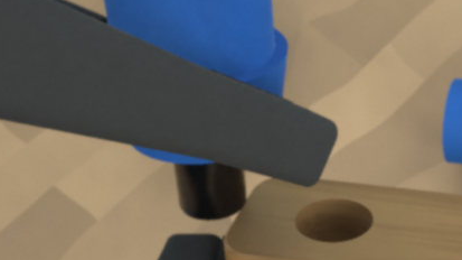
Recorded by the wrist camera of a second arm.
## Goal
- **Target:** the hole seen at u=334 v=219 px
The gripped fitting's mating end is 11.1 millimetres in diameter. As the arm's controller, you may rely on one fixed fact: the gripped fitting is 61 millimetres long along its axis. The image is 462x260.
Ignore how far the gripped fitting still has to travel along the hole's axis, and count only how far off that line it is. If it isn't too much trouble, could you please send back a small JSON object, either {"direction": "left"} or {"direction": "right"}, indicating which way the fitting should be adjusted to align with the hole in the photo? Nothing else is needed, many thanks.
{"direction": "right"}
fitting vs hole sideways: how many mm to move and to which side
19.3 mm, right
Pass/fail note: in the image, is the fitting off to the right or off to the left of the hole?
Off to the left
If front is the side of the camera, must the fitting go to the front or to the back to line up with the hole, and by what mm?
To the front, 7.7 mm.
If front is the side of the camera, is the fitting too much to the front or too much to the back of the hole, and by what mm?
Too much to the back, 7.7 mm.
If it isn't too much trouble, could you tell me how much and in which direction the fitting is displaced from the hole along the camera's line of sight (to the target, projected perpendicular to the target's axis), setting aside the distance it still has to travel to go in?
7.7 mm away from the camera
